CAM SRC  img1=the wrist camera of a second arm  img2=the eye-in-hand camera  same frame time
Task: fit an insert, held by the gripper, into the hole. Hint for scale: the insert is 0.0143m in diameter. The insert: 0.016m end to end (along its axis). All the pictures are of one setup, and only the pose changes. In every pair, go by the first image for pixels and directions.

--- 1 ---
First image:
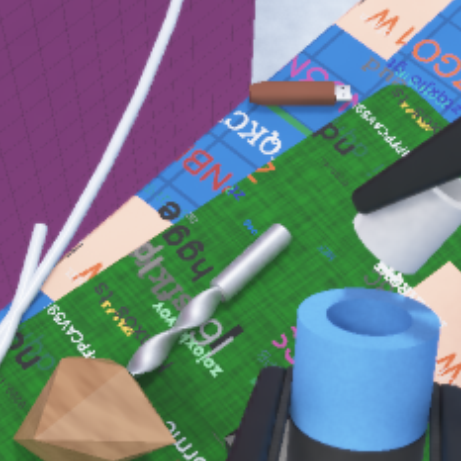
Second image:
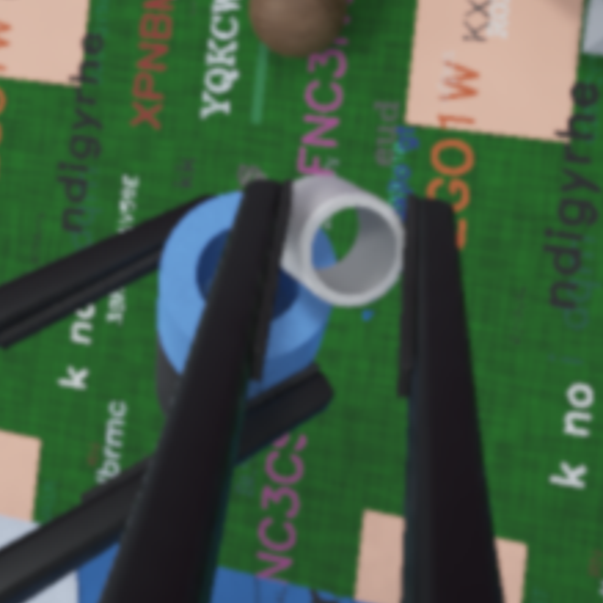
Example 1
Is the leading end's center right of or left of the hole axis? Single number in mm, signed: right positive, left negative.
1.5
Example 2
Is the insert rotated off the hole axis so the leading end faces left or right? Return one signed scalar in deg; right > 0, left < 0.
-33
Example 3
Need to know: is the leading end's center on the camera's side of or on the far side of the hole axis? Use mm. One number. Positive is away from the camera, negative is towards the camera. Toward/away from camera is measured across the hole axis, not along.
9.1
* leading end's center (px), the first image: (386, 244)
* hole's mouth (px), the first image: (369, 317)

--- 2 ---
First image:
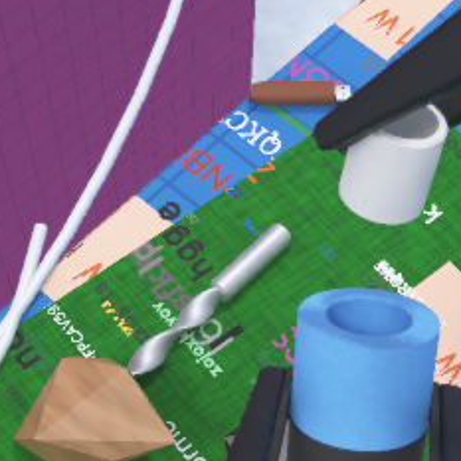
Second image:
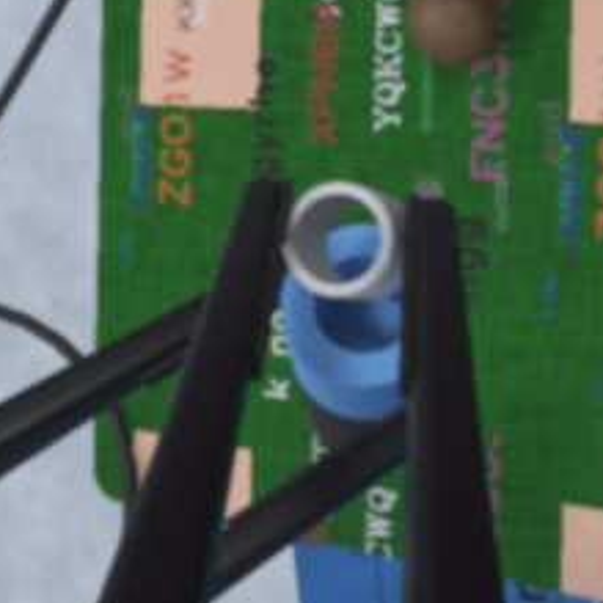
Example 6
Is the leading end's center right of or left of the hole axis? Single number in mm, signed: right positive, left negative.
-0.2
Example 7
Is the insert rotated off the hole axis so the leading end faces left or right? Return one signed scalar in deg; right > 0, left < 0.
-8
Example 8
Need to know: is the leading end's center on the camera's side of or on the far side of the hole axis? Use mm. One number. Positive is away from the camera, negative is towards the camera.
1.7
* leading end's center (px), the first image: (381, 195)
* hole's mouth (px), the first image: (369, 317)
